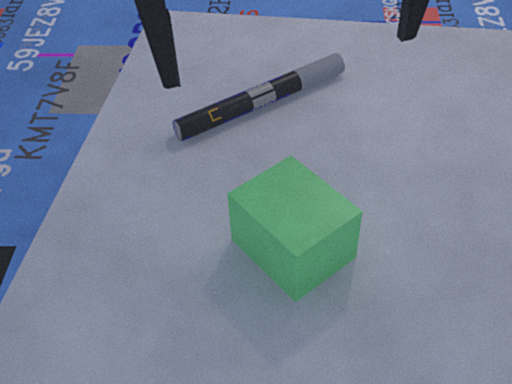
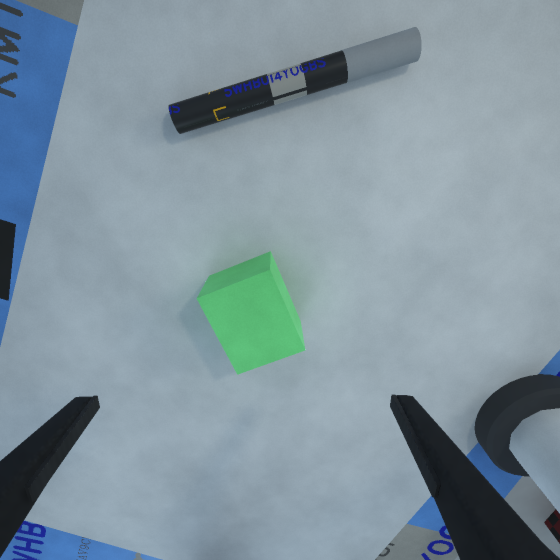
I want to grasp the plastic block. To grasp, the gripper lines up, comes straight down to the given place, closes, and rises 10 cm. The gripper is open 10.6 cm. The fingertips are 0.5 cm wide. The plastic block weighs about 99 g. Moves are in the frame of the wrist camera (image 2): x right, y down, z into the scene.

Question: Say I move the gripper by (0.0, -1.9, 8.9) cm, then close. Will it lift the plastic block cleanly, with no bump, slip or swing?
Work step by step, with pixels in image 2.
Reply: Open fingertips: (175, 319) and (343, 319)
Their height above the table: 3.3 cm
Way in: clear.
The fingers overlap it by 0.8 cm from their tips.
Width at the pads: 5.2 cm
Once gripped, the pads press on it about 20° from head-on.
Weight: about 99 g
Center of mass: (254, 310), 0.1 cm horizontally from the middle of where it's gripped
The pads can hold that.
Answer: Yes.
